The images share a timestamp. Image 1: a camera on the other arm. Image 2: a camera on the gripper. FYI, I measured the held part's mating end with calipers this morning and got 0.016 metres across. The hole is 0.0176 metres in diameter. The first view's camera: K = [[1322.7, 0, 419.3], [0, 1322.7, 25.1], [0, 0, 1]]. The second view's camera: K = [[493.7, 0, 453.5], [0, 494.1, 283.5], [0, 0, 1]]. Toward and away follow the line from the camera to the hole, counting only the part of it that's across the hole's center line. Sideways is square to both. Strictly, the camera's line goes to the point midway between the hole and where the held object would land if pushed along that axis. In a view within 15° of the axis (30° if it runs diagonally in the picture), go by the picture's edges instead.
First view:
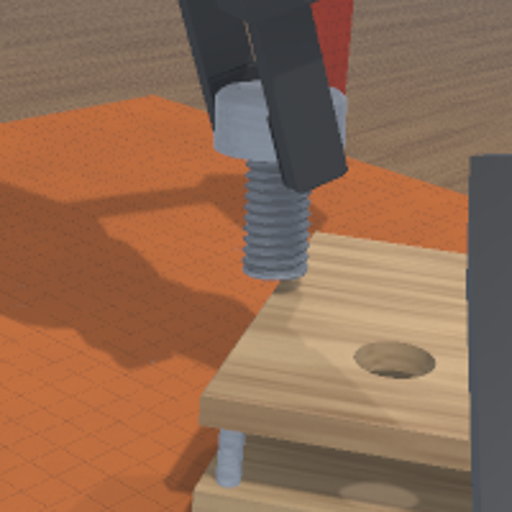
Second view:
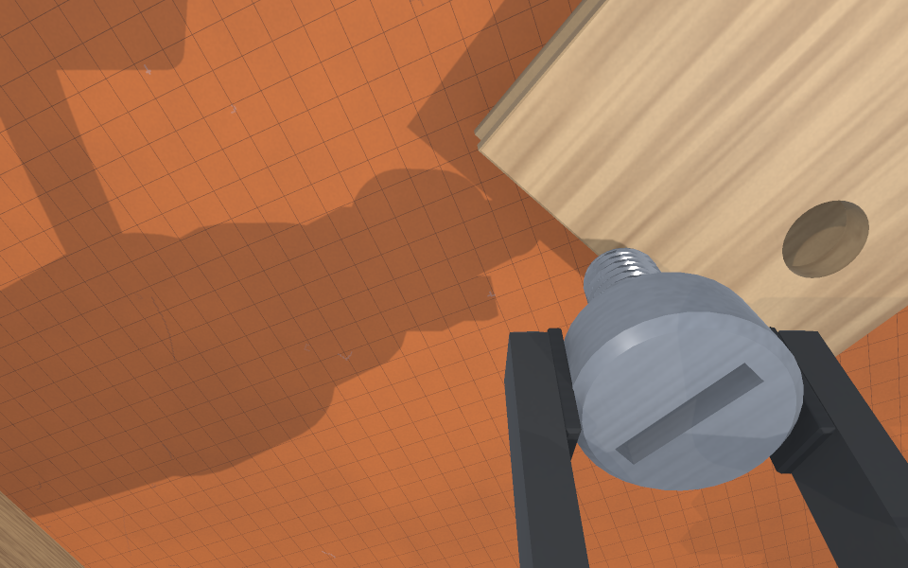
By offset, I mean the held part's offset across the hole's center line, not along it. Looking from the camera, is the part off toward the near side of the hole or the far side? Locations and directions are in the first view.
Far side
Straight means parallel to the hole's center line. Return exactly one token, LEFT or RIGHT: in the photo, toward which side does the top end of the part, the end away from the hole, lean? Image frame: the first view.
LEFT
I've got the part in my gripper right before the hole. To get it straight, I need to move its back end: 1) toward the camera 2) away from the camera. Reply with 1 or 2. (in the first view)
1
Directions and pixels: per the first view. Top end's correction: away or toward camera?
toward
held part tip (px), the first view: [275, 271]
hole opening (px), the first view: [394, 359]
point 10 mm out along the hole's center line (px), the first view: [399, 315]
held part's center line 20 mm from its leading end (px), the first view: [278, 188]
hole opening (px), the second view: [825, 240]
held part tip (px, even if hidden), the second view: [620, 280]
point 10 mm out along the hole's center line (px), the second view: [859, 258]
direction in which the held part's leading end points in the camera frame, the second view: [0.10, -0.43, 0.90]
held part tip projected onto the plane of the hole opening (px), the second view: [614, 273]
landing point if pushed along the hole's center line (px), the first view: [273, 286]
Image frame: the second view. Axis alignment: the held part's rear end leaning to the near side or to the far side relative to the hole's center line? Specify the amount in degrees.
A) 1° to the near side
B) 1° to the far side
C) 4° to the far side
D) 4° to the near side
D
